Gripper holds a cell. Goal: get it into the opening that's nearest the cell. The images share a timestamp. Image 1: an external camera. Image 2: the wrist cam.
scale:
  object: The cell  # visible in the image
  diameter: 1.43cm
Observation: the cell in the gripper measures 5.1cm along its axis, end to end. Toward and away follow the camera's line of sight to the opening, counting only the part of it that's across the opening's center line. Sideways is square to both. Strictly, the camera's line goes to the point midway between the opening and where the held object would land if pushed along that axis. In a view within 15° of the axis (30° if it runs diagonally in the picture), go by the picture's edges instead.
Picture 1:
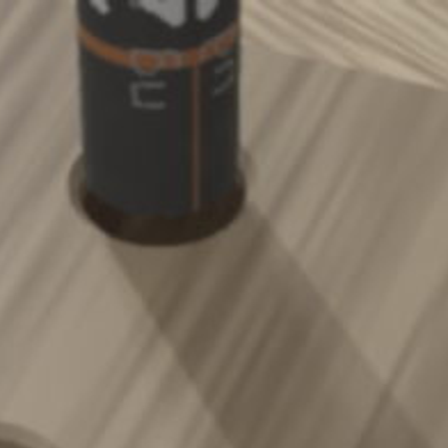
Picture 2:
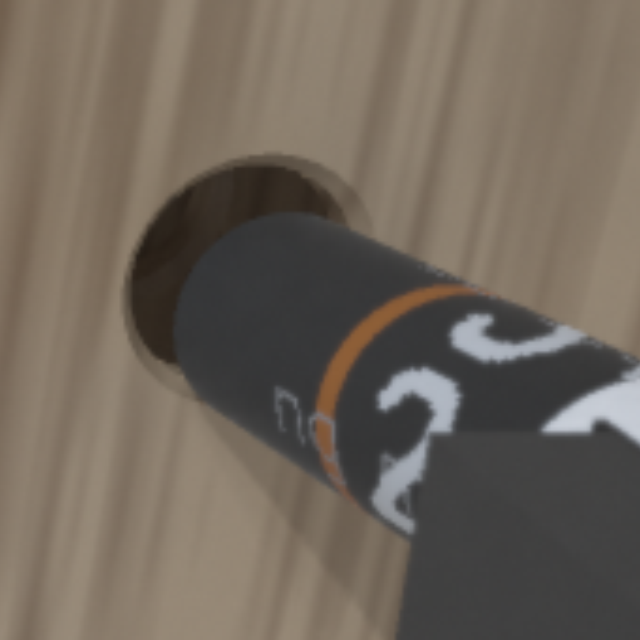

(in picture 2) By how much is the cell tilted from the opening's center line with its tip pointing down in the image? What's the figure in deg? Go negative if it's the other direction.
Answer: 3.6
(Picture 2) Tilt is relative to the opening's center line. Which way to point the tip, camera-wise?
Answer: Toward the camera.
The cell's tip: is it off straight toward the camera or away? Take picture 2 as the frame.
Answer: Away, by 2.4°.
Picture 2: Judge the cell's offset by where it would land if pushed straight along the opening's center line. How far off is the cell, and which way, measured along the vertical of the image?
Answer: 1.0 mm toward the bottom
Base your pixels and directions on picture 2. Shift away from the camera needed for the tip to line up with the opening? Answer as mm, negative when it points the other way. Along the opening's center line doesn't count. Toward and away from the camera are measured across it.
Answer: -1.1
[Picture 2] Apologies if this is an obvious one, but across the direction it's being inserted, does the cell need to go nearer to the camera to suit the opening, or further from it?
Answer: nearer
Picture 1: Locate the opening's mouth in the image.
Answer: (162, 181)
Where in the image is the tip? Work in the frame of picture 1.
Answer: (160, 170)
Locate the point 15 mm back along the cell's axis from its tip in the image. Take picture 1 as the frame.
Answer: (158, 29)
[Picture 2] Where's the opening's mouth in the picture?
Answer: (250, 282)
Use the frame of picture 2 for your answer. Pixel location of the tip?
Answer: (275, 317)
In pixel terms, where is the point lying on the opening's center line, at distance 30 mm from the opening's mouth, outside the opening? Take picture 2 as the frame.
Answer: (576, 502)
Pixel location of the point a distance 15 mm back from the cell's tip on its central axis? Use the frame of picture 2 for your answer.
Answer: (425, 401)
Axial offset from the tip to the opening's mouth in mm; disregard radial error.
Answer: 2.6 mm
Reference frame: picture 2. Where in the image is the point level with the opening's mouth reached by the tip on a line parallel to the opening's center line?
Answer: (253, 302)
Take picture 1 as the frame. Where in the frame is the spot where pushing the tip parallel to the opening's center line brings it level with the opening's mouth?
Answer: (161, 192)
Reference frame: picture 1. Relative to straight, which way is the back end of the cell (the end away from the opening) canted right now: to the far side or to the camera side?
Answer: Far side
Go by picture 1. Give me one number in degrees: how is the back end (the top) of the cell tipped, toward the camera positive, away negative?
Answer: -4.1°
